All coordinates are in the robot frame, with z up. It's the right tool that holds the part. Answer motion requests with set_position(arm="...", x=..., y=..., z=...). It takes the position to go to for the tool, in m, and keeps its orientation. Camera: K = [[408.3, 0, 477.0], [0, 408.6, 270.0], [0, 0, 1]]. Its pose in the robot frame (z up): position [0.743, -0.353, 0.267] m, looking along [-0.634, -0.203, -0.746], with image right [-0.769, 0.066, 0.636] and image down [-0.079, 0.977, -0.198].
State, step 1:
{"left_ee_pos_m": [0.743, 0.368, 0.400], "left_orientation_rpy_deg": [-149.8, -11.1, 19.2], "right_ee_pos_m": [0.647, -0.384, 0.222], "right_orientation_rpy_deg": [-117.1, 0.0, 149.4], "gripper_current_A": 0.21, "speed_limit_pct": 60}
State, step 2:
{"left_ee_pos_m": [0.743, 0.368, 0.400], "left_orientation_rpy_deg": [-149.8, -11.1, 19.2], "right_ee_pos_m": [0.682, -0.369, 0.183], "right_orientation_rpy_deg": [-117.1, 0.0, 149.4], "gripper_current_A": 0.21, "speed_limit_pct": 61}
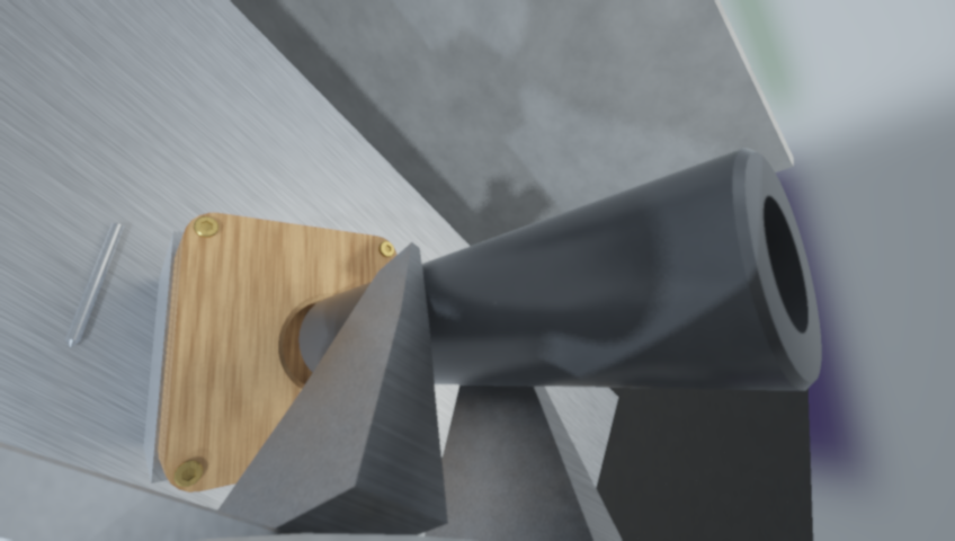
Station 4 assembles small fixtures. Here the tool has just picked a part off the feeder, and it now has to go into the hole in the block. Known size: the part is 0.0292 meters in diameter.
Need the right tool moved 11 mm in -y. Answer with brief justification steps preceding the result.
Now at [0.682, -0.369, 0.183]
Move by [0.000, -0.011, 0.000]
x: 0.682 + 0.000 = 0.682
y: -0.369 - 0.011 = -0.380
z: 0.183 + 0.000 = 0.183
=> set_position(arm="right", x=0.682, y=-0.380, z=0.183)
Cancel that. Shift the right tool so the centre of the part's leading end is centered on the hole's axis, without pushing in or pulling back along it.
set_position(arm="right", x=0.682, y=-0.368, z=0.183)
